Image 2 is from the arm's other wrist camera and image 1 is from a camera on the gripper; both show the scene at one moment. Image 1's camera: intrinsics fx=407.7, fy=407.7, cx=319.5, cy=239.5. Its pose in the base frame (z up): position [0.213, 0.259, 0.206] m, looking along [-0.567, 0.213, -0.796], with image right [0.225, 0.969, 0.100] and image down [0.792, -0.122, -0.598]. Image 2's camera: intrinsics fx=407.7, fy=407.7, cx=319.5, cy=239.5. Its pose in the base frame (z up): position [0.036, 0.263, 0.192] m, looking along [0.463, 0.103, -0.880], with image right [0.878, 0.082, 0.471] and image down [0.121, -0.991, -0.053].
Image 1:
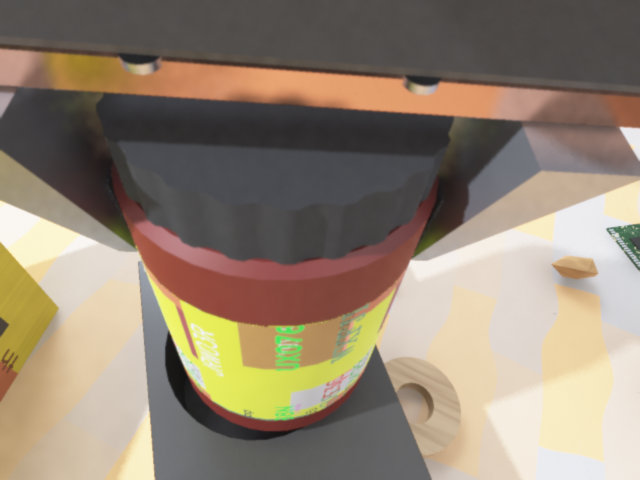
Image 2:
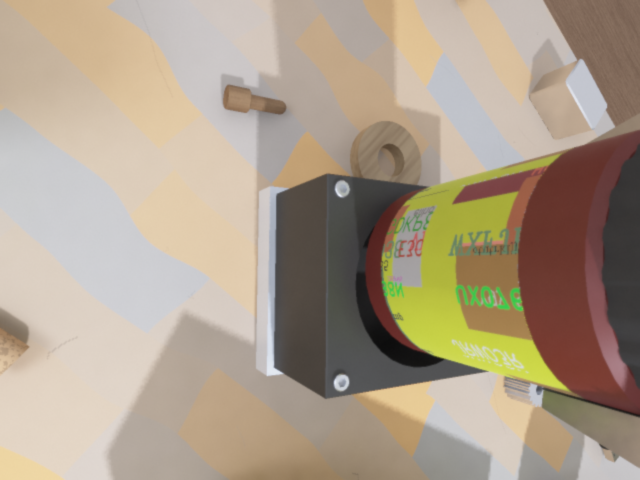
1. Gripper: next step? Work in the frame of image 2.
Tilt the grasped part's back end 3.6° away from the camera, pivoting on its leading end. Shift the grasped part 5.9 mm down in the image and 1.4 mm toward the camera. Then push it straight in.
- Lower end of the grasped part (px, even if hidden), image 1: (278, 336)
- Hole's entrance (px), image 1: (261, 339)
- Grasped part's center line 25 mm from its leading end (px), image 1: (278, 299)
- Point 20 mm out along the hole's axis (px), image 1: (260, 315)
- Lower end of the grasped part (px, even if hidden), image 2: (432, 269)
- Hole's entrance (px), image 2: (424, 283)
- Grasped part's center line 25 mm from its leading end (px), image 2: (479, 269)
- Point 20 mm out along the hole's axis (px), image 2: (462, 286)
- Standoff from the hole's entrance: 2.9 mm
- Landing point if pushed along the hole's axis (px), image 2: (427, 269)
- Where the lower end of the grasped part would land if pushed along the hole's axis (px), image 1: (277, 339)
